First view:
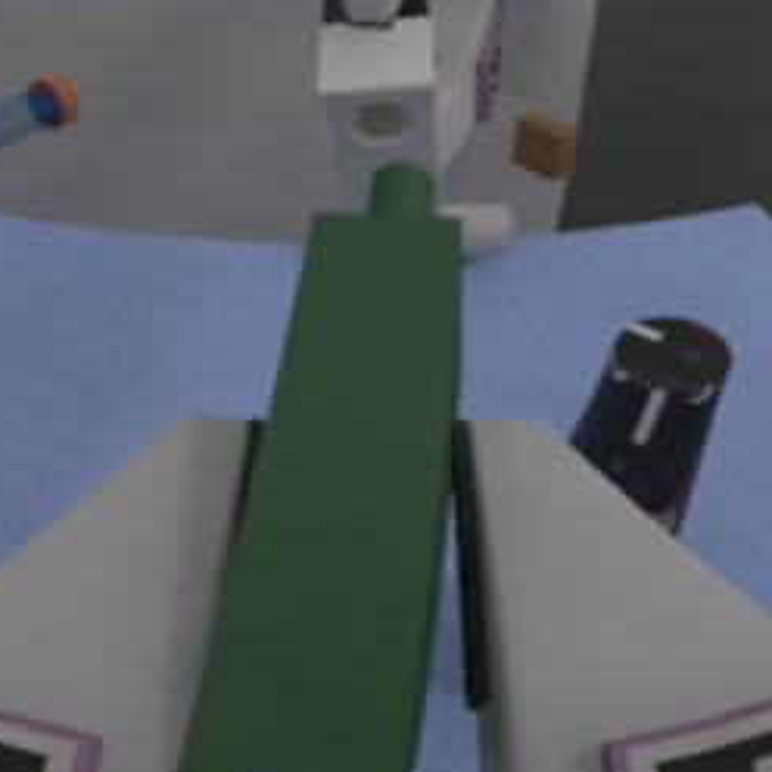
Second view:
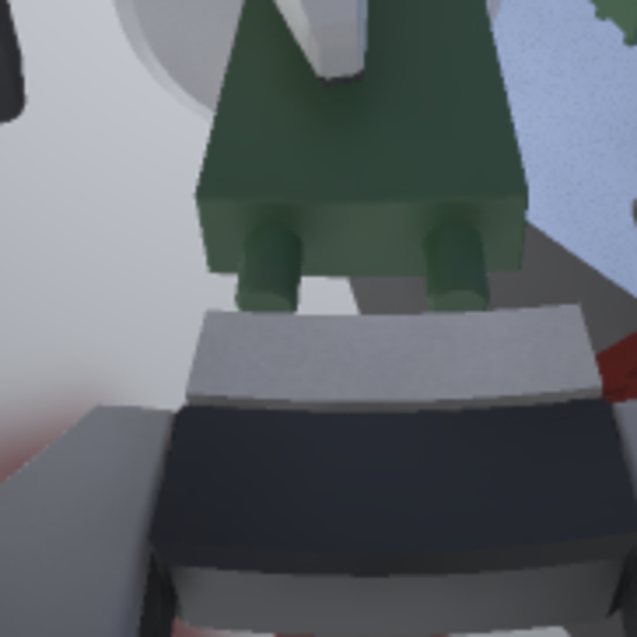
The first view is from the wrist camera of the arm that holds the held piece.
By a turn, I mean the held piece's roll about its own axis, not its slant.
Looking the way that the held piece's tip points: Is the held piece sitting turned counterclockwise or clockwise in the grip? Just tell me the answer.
counterclockwise

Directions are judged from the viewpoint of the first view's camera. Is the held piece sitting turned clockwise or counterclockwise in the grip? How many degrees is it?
5.7 degrees counterclockwise

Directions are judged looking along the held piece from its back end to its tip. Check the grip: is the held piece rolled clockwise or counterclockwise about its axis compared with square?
counterclockwise

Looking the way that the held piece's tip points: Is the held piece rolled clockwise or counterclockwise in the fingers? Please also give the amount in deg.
5.7 degrees counterclockwise
